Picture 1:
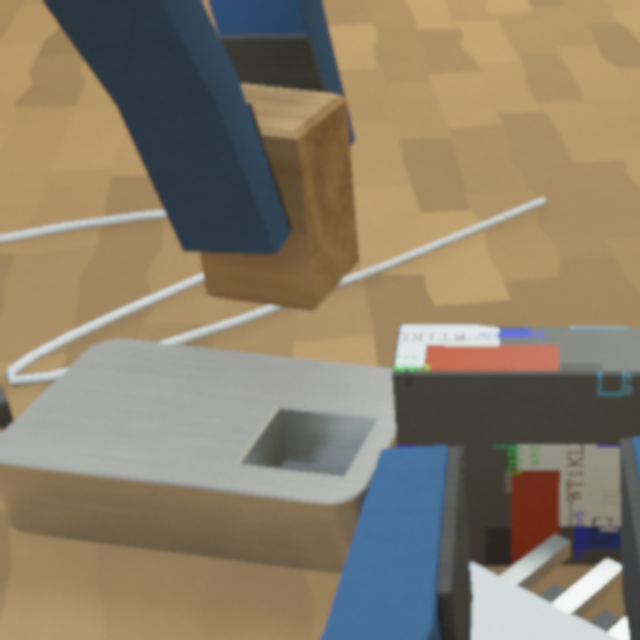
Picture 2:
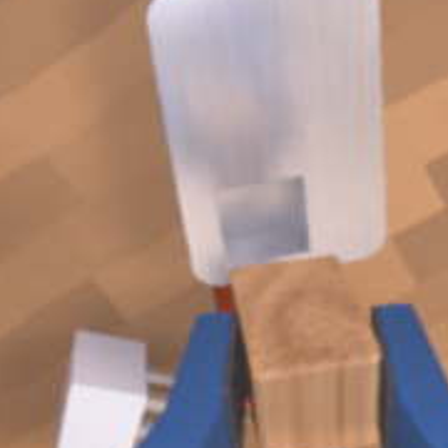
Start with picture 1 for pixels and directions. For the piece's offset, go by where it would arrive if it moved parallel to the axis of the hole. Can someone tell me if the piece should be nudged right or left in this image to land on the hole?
It should be nudged right.
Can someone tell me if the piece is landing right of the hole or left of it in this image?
It's landing left of it.
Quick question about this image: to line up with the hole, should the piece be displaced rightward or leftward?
It should be displaced rightward.
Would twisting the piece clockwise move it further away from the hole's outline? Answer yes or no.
Yes
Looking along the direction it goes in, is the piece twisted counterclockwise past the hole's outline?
No.
